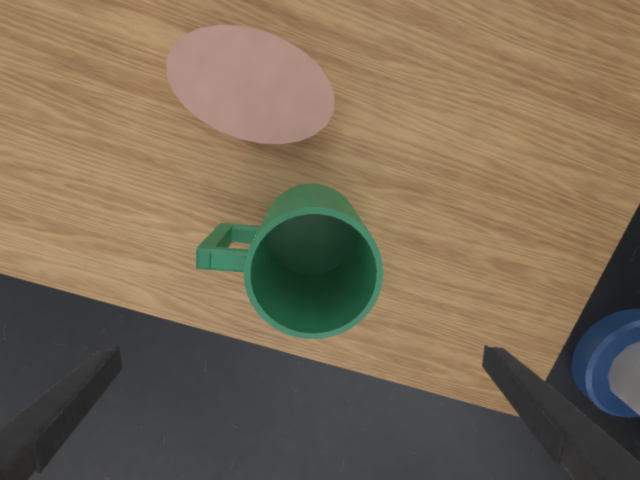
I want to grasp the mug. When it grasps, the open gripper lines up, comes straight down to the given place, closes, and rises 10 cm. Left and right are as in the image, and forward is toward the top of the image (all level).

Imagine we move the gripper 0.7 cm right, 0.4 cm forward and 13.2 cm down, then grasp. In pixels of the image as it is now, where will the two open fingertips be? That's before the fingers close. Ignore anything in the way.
(232, 228) and (399, 229)

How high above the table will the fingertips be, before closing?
6.3 cm

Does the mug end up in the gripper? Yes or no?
Yes

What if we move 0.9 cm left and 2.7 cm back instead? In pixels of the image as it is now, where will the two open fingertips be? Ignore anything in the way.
(99, 443) and (441, 439)

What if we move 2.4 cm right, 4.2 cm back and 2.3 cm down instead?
(233, 427) and (508, 424)

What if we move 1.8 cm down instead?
(146, 326) and (458, 325)

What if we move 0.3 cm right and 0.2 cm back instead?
(135, 364) and (493, 362)
